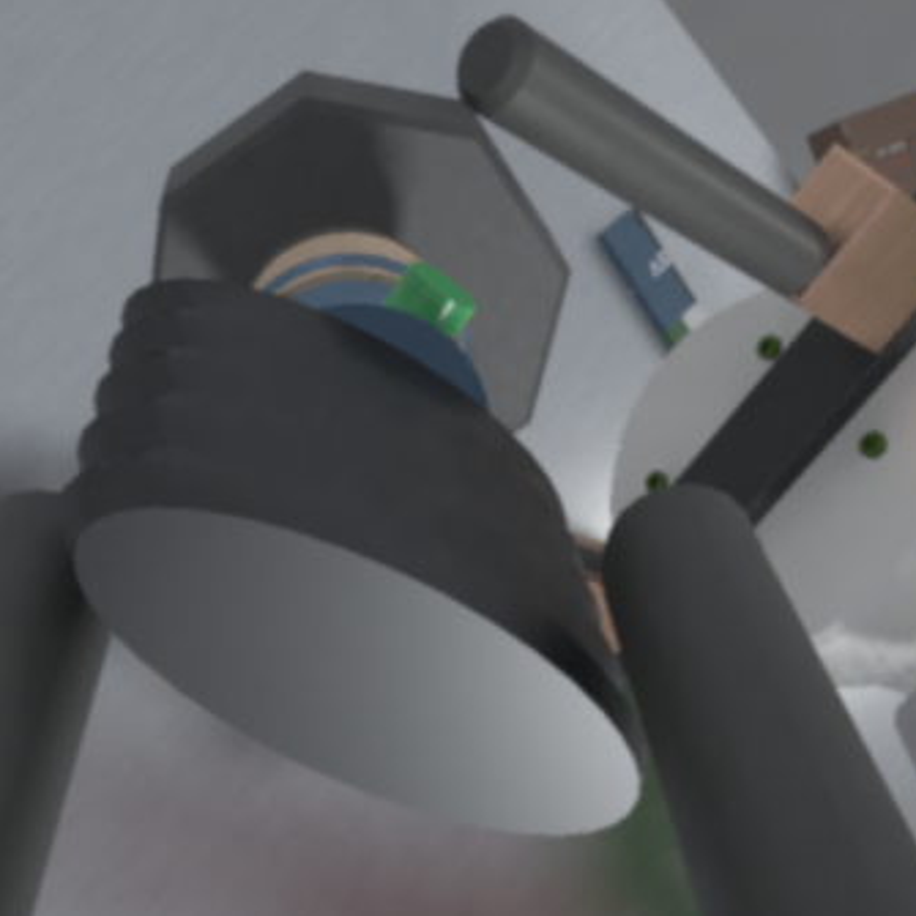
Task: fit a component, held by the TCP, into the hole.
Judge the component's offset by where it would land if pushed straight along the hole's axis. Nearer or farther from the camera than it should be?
nearer
